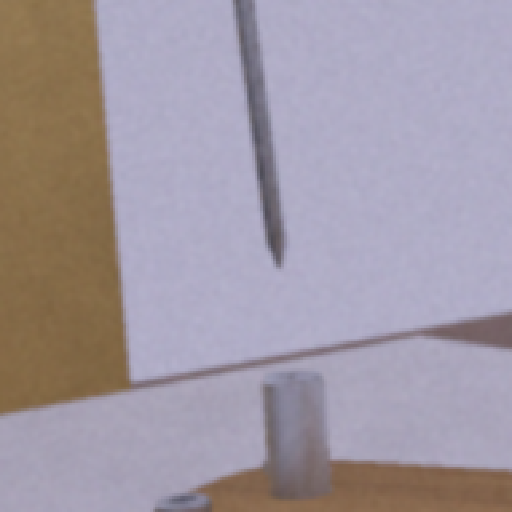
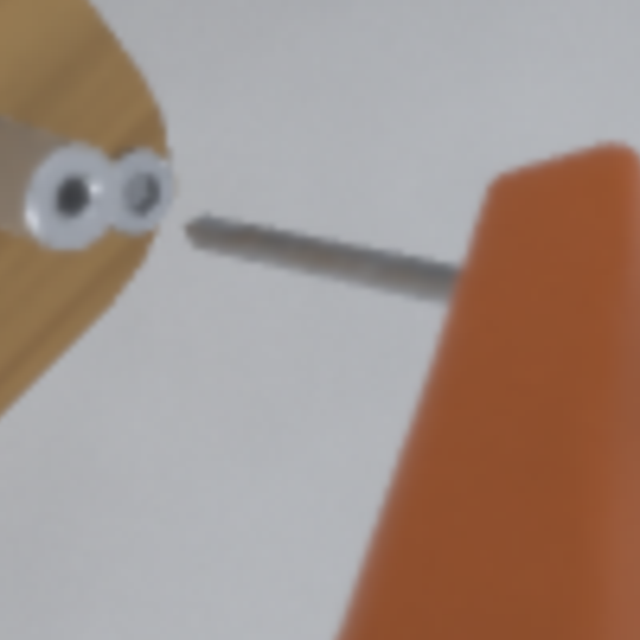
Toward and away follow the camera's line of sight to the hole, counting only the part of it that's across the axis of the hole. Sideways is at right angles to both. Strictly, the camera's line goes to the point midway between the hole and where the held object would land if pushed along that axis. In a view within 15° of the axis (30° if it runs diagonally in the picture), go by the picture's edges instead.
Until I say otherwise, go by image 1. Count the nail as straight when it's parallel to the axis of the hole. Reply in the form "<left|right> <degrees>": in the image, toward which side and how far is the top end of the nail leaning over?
left 3
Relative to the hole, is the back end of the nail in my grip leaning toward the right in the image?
No
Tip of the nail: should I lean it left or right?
Left.
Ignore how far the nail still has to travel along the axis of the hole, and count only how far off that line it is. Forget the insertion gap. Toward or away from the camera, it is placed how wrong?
Too far away from the camera
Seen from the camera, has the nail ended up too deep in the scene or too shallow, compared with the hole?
Too deep
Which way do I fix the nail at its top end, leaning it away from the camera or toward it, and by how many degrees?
Away from the camera, 13°
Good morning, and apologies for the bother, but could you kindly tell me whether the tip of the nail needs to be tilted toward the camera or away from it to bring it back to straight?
Toward
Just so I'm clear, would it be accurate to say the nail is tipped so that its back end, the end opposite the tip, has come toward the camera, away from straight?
Yes
